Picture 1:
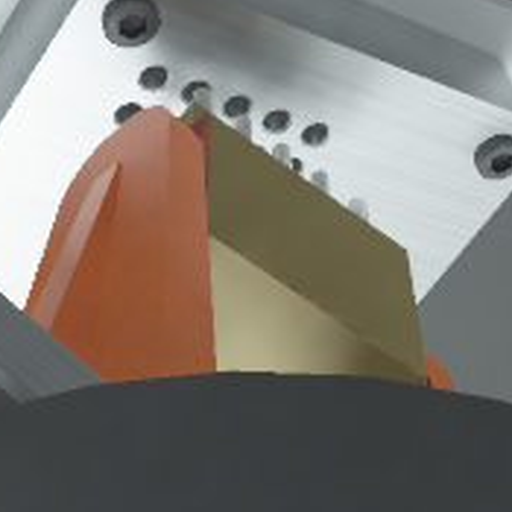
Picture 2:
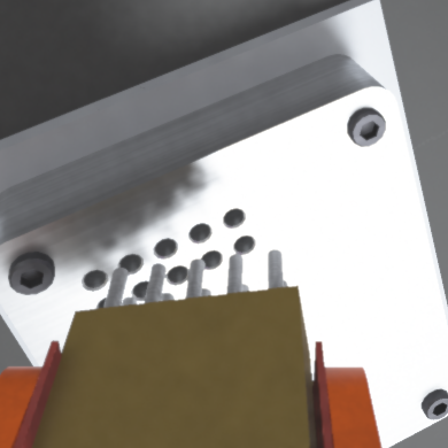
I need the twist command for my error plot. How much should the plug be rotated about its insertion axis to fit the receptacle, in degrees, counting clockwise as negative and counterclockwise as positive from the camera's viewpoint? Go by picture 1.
7°
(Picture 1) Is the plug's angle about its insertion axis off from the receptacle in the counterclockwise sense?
No.
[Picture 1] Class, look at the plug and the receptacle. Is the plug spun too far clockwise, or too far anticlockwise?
clockwise
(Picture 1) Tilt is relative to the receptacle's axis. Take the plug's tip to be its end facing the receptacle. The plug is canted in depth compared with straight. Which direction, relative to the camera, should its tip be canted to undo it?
Toward the camera
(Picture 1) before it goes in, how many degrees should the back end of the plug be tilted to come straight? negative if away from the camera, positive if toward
-14°
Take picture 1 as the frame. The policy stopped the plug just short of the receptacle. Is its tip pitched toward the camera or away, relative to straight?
Its tip is pitched away from the camera.
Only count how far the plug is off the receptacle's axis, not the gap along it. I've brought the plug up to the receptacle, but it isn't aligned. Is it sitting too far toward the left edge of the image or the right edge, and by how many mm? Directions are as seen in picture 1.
The right edge, 2.5 mm
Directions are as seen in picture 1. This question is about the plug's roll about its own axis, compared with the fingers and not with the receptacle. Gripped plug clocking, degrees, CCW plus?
+9°
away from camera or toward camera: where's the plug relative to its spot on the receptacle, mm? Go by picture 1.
away from camera, 2.0 mm
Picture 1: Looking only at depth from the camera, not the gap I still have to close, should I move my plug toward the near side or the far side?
Toward the near side.
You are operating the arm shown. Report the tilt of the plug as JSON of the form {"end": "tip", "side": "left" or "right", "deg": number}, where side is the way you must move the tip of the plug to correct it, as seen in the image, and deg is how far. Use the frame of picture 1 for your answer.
{"end": "tip", "side": "left", "deg": 10}
